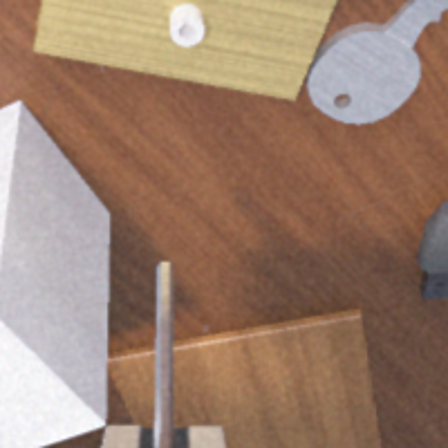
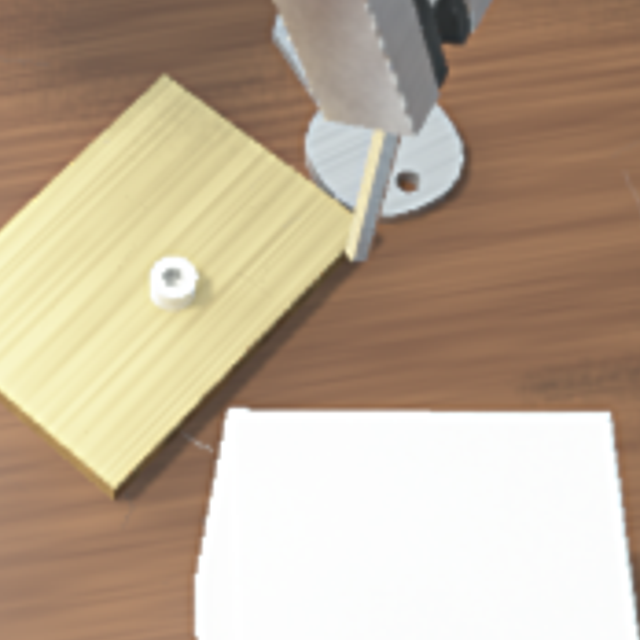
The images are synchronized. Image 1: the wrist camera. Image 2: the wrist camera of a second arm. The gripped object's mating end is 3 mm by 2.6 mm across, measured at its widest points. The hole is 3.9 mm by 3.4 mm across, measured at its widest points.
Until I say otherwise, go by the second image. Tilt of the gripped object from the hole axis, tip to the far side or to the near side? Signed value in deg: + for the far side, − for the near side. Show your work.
Tip at (358, 251)
20 mm back along its center line: (379, 167)
If it were straight, that would be at (385, 164)
The difference has a component of 3.7 px to the near side
At about 7.94 px/mm, that's 3.7 / 7.94 = 0.5 mm
Its back end leans asin(0.5 / 20) = 1° that way, so its tip points to the far side
Final answer: +1
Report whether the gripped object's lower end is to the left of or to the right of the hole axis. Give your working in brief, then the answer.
Tip at (358, 251), hole at (173, 277)
Gap along the axis ≈ 40.2 mm
Pushed straight in, it lands at (316, 383)
Its miss has a component of 160.6 px right
Scale that way ≈ 6.95 px/mm
Offset = 160.6 / 6.95 = 23.1 mm
Final answer: Right
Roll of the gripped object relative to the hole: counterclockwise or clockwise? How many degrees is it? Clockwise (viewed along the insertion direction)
Unclear from this view: probably between 2 degrees counterclockwise and 42 degrees counterclockwise. I'd look again from closer, or from another side.
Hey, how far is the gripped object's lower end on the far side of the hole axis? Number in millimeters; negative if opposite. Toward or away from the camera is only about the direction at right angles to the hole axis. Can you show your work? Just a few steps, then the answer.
The second image: tip at (358, 251), hole at (173, 277)
The first image: tip at (165, 266), hole at (187, 31)
Let g be the gap along the axis, d the offset away from the second image's camera, and s the offset to the right in the second image
s ≈ 23.1 mm
In the second image it looks 4.9 mm out along the axis: 0.46 g + 0.89 d - 0.1 s = 4.9
In the first image it looks 42.9 mm out along the axis: 0.54 g - 0.17 d + 0.83 s = 42.9
Solving: g = 40.0 mm, d = -12.6 mm
Final answer: -12.6
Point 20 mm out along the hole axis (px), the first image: (191, 91)
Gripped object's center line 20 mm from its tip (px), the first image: (164, 346)
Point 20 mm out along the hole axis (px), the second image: (179, 210)
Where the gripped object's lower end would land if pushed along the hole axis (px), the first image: (160, 134)
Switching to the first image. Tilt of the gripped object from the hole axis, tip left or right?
Right
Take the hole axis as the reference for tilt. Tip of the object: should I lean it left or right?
Left.
